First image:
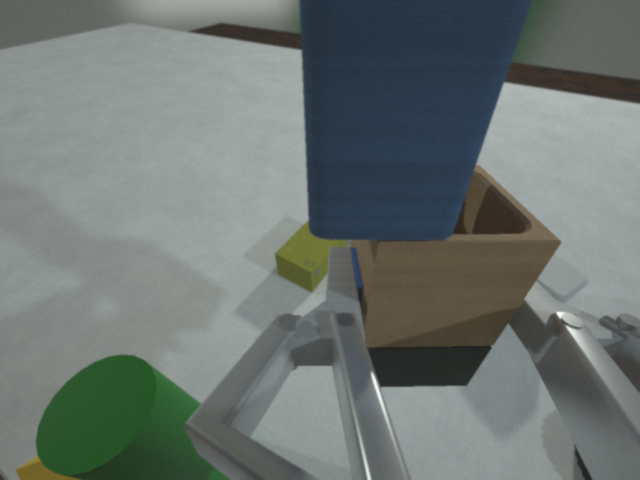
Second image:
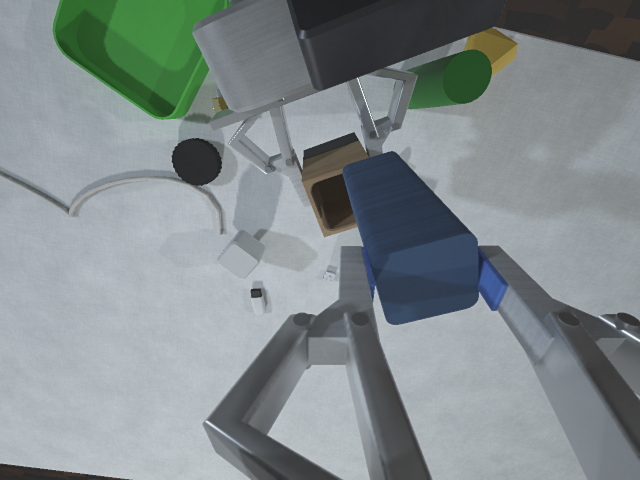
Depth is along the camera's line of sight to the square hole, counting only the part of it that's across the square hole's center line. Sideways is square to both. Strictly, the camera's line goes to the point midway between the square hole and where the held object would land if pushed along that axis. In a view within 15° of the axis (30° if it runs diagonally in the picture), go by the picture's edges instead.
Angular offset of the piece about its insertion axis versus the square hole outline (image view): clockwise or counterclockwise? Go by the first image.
clockwise

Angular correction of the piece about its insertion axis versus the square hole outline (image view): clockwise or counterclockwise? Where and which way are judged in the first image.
counterclockwise

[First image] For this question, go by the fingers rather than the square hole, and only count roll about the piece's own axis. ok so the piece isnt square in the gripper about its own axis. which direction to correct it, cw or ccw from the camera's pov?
cw

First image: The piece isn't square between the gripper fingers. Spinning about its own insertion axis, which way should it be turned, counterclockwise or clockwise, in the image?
clockwise

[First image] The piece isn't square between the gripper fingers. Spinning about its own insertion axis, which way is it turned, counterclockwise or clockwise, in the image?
counterclockwise

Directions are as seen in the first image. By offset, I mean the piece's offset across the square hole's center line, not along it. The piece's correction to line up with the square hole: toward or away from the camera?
Away

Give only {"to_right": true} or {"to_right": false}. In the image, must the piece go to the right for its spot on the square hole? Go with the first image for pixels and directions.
{"to_right": true}
